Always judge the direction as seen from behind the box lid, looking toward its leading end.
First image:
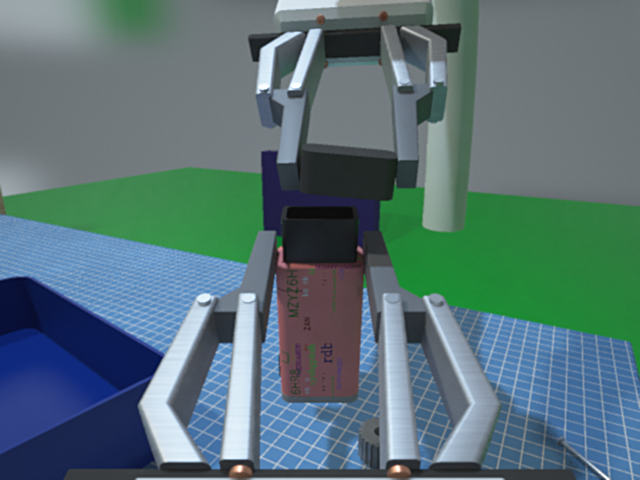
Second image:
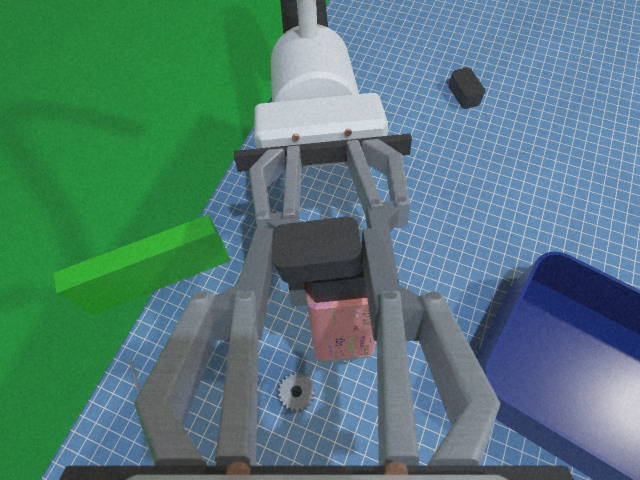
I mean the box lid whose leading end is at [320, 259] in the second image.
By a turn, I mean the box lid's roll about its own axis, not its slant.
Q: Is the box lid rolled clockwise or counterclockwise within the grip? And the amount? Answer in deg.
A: 4° counterclockwise
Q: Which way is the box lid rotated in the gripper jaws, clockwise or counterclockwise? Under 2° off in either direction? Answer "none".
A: Counterclockwise
